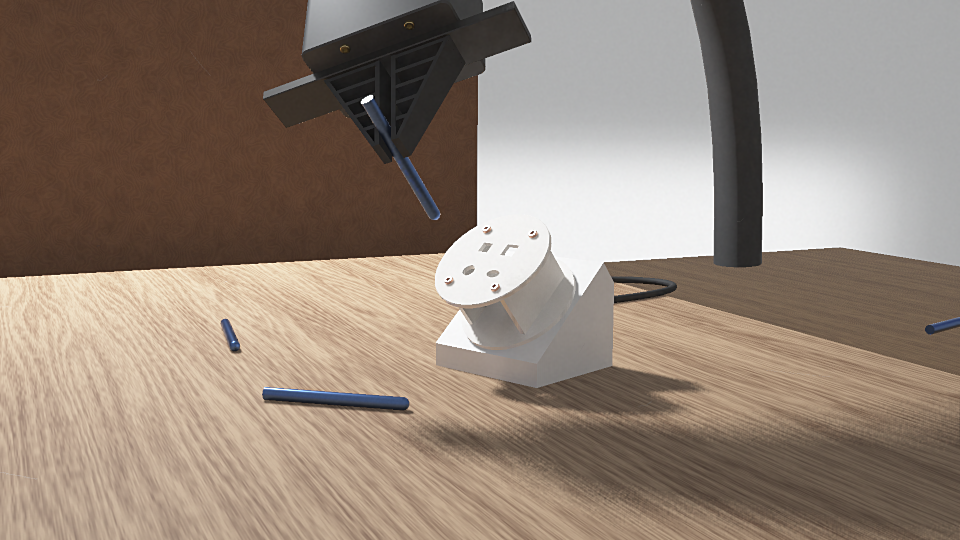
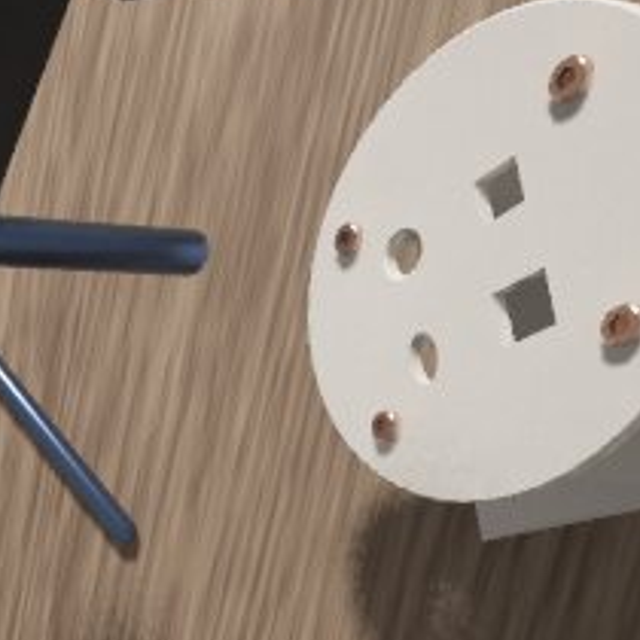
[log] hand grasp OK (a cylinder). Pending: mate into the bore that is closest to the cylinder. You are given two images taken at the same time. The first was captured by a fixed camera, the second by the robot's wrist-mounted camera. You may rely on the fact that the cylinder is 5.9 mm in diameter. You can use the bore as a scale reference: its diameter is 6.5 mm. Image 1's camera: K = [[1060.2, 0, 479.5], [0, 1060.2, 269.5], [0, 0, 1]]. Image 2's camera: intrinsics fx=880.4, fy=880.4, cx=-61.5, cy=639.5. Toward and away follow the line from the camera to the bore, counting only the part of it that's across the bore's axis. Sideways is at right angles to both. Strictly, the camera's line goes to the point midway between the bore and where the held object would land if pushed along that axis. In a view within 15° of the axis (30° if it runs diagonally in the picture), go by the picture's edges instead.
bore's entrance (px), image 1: x=468, y=270
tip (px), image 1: x=436, y=218
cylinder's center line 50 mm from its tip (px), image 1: x=387, y=134
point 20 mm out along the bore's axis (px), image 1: x=450, y=241
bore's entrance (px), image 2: x=402, y=254
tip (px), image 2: x=205, y=254
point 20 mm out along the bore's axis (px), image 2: x=292, y=256
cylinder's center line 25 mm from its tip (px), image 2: x=44, y=244
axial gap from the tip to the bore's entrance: 35.0 mm
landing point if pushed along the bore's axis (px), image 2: x=404, y=250
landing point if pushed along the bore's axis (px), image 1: x=468, y=269

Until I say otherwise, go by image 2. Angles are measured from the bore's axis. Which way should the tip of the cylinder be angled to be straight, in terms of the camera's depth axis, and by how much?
Toward the camera, 2°

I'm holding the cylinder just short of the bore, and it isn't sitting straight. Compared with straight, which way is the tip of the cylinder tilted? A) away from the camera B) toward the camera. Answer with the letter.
A

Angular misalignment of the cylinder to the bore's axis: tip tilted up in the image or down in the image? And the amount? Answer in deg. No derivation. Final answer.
down, 3°

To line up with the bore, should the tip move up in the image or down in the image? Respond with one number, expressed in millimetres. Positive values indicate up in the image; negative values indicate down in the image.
-0.5

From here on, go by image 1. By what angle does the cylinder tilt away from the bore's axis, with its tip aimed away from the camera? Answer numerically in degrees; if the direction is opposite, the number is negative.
-4

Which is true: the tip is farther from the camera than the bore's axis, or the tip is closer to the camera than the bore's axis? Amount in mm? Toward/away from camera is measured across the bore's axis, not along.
farther, 0.5 mm
